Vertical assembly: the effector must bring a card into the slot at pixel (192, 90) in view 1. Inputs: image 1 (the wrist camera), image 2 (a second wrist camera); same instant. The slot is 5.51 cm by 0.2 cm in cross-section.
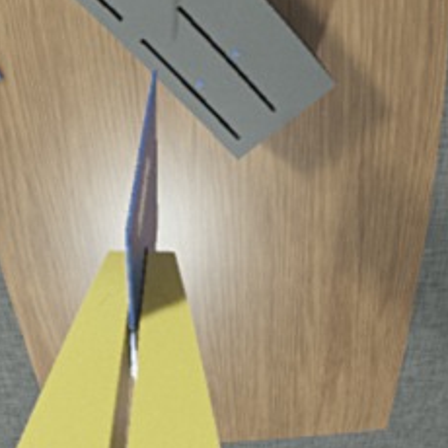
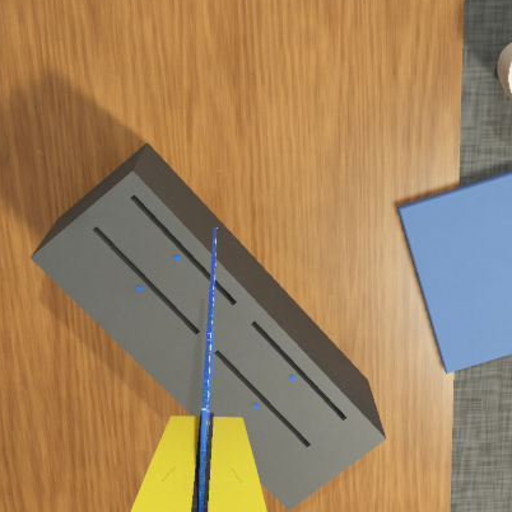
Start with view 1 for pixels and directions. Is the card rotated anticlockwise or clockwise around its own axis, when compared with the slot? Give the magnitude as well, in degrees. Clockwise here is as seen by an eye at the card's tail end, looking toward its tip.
Clockwise, 43°

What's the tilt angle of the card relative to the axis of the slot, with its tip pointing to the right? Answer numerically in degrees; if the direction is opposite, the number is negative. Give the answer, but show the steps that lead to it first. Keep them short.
Tip at (156, 152)
50 mm back along its center line: (145, 244)
If it were straight, that would be at (147, 242)
The difference has a component of 2.1 px to the left
At about 4.22 px/mm, that's 2.1 / 4.22 = 0.5 mm
Its tail end leans asin(0.5 / 50) = 1° that way, so its tip points to the right
Answer: 1

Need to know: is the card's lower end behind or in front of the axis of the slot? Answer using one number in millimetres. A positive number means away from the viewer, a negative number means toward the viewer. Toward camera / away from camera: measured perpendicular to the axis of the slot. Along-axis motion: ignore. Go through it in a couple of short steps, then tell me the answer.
View 1: tip at (156, 152), slot at (192, 90)
View 2: tip at (212, 314), slot at (184, 251)
Let g be the gap along the axis, d the offset away from view 1's camera, and s the offset to the right in view 1
s ≈ -11.6 mm
In view 1 it looks 18.5 mm out along the axis: 0.33 g + 0.94 d + 0.07 s = 18.5
In view 2 it looks 16.6 mm out along the axis: 0.39 g - 0.91 d + 0.11 s = 16.6
Solving: g = 51.5 mm, d = 2.4 mm
Answer: 2.4

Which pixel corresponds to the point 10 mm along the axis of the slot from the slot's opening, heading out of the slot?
(192, 99)

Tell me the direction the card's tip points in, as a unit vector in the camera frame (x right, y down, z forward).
[0.02, -0.60, 0.80]

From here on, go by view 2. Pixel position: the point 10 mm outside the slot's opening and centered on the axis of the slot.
(182, 262)

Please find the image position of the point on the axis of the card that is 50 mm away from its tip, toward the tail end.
(206, 419)

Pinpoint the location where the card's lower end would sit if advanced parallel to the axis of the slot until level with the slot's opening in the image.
(217, 247)

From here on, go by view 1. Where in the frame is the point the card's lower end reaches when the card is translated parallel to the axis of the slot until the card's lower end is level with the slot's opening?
(161, 95)
